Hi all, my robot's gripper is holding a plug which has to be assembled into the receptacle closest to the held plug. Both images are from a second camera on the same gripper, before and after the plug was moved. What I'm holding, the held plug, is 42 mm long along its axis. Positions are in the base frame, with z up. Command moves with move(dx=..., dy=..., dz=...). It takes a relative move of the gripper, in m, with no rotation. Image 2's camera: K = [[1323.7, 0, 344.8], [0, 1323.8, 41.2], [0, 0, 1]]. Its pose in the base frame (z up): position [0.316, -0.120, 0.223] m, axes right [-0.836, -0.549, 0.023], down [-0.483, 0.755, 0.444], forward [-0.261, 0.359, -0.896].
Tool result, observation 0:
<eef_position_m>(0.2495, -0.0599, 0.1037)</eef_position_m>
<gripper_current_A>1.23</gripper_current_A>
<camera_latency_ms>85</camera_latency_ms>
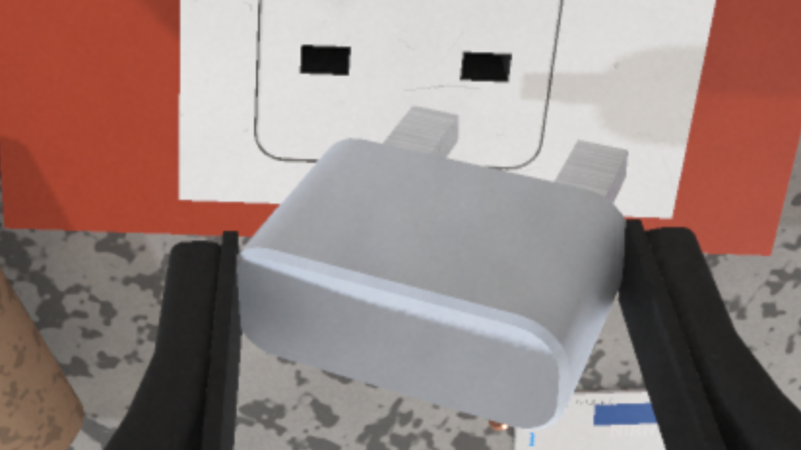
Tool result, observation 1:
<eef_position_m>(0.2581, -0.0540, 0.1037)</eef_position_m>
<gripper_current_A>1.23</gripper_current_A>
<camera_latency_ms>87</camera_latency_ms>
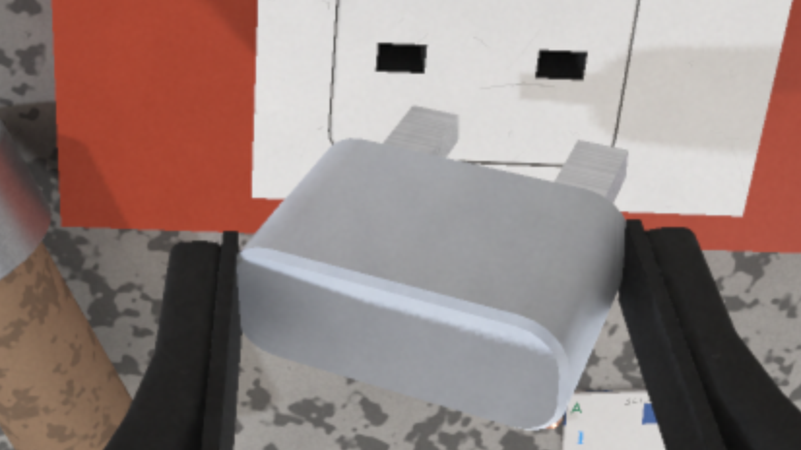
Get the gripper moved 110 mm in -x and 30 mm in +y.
move(dx=-0.1100, dy=0.0300, dz=0.0000)
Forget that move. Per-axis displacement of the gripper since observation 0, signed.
(0.0086, 0.0059, 0.0000)
